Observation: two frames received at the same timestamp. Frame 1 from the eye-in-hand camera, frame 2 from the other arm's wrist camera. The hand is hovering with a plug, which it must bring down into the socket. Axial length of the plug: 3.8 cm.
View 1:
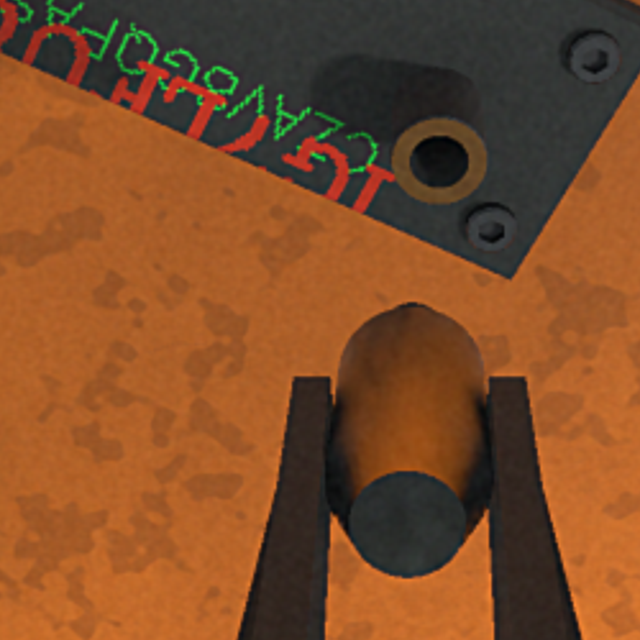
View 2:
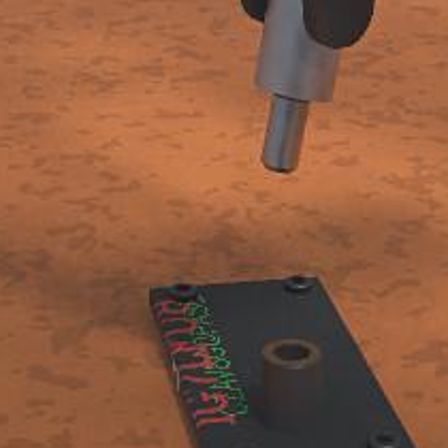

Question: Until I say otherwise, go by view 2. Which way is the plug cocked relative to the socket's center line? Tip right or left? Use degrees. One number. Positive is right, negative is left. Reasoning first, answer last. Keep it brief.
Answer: Tip at [277, 169]
10 mm back along its center line: [291, 98]
If it were straight, that would be at [279, 100]
The difference has a component of 11.9 px right
At about 7.07 px/mm, that's 11.9 / 7.07 = 1.7 mm
Its back end leans asin(1.7 / 10) = 10° that way, so its tip points left
Answer: -10
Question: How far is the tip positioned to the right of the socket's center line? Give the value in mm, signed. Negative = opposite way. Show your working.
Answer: Tip at [277, 169], socket at [291, 352]
Gap along the axis ≈ 28.6 mm
Pushed straight in, it lands at [274, 348]
Its miss has a component of 17.7 px left
Scale that way ≈ 6.39 px/mm
Offset = 17.7 / 6.39 = 2.8 mm
Answer: -2.8
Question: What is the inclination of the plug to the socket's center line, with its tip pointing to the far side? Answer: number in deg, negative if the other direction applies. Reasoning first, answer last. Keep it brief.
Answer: If it were straight, the plug would be seen about 70° from end-on
It's seen about 79° from end-on
Its back end leans 79 - 70 = 9° to the far side, so its tip points to the near side
Answer: -9
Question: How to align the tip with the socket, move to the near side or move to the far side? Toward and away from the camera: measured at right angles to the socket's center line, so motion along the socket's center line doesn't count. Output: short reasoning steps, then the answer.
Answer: View 2: tip at [277, 169], socket at [291, 352]
View 1: tip at [412, 330], socket at [439, 161]
Let g be the gap along the axis, d the offset away from view 2's camera, and s the offset to the right in view 2
s ≈ -2.8 mm
In view 2 it looks 26.0 mm out along the axis: 0.89 g + 0.45 d = 26.0
In view 1 it looks 14.0 mm out along the axis: 0.45 g - 0.6 d - 0.66 s = 14.0
Solving: g = 28.6 mm, d = 1.2 mm
Answer: near side
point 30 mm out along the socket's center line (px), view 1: [444, 325]
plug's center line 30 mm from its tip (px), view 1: [408, 474]
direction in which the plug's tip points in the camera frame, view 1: [0.01, -0.28, 0.96]
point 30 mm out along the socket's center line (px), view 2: [297, 163]
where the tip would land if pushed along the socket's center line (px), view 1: [412, 174]
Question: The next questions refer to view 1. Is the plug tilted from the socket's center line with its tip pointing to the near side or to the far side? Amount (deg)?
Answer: far side, 13 degrees
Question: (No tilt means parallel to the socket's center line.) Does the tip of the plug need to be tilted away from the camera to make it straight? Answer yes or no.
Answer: no
